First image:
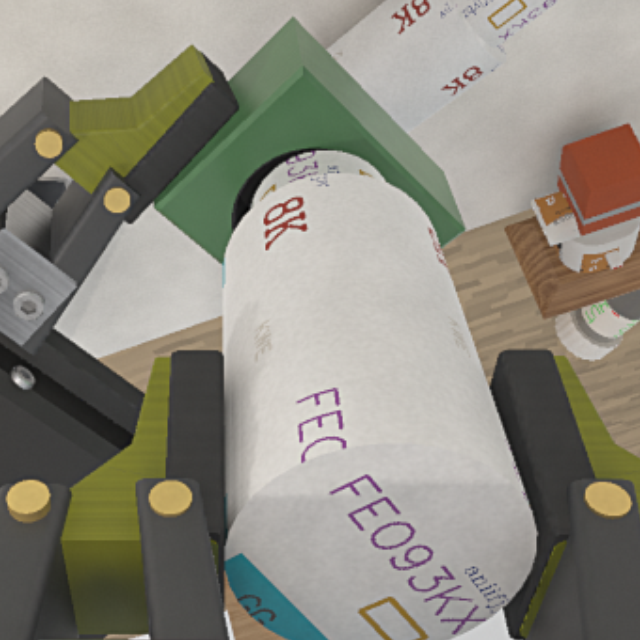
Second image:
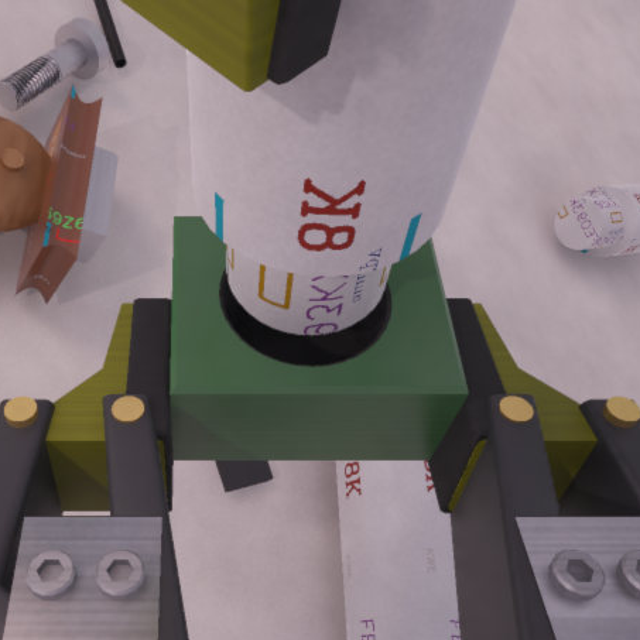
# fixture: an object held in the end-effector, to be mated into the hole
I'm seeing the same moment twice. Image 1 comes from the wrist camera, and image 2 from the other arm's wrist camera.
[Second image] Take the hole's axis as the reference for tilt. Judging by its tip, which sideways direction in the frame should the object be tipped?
Left

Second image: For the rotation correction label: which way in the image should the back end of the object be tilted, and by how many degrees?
Right, 1.9°

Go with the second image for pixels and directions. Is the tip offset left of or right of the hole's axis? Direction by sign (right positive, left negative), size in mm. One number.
-0.6

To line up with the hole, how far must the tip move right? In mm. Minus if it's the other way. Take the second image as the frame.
0.6

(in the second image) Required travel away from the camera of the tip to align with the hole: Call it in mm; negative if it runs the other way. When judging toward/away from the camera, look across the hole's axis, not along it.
-2.6
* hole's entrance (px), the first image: (308, 219)
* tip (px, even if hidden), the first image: (320, 213)
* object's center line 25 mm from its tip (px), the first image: (333, 292)
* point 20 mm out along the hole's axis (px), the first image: (318, 283)
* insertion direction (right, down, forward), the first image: [0.02, -0.65, 0.76]
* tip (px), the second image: (305, 274)
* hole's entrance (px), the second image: (305, 294)
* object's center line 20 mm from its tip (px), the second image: (318, 176)
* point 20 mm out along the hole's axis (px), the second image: (323, 200)
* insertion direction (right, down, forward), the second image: [0.00, 0.56, 0.83]
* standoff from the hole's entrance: 1.5 mm
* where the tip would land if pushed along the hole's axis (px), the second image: (304, 281)
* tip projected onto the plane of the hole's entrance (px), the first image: (319, 209)
